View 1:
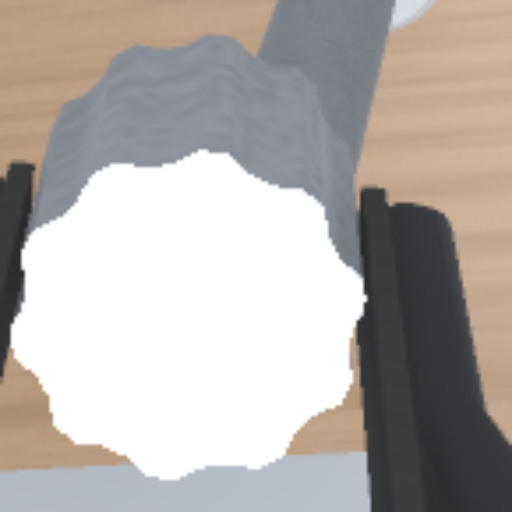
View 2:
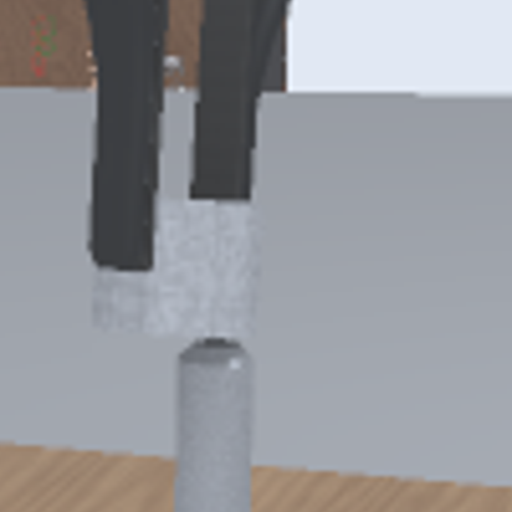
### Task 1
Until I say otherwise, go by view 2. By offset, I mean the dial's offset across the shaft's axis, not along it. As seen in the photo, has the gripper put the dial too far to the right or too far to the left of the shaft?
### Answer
It has put it too far to the left.
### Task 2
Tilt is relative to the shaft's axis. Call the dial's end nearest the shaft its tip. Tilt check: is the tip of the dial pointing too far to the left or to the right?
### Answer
left
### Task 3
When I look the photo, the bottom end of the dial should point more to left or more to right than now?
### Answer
right
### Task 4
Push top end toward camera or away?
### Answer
toward
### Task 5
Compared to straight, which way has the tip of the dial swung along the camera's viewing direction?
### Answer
Toward the camera
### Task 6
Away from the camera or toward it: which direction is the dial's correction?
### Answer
Away from the camera.
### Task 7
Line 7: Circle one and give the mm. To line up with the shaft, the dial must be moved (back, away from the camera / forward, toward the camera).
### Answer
Back, away from the camera, 2.0 mm
